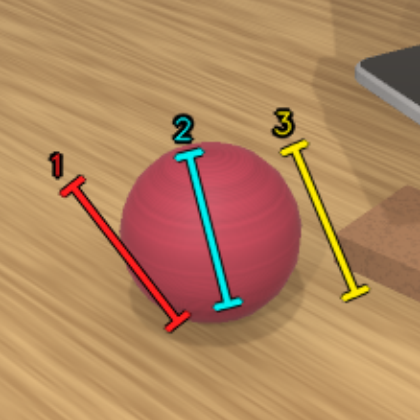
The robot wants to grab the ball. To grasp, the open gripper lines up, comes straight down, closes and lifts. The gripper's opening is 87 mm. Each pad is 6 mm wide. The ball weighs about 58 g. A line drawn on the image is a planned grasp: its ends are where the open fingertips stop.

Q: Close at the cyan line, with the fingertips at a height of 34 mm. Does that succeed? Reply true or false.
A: true
